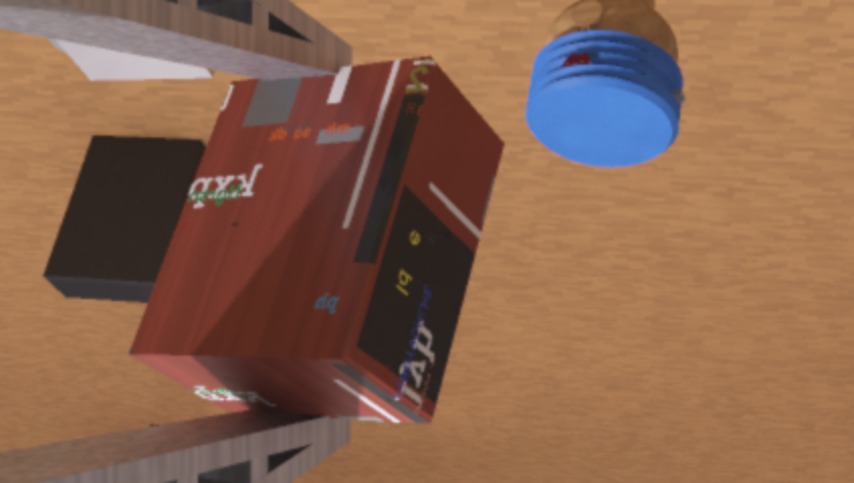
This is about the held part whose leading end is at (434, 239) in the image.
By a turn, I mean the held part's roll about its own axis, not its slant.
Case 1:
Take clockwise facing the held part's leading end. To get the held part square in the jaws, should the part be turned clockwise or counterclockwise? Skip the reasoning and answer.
Counterclockwise
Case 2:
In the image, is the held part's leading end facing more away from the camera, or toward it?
Toward
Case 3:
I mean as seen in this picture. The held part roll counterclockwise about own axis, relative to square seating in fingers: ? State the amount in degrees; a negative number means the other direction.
-28
